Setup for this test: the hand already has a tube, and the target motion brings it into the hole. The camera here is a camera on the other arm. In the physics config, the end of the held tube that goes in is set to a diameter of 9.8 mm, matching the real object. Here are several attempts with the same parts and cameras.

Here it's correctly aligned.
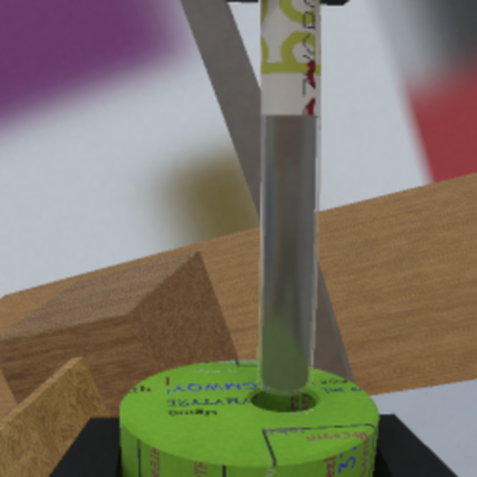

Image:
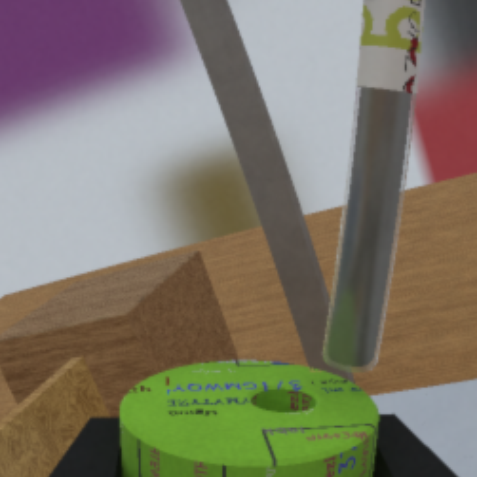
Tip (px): [349, 362]
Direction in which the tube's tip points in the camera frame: [-0.07, 0.95, 0.30]
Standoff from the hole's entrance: 6.9 mm
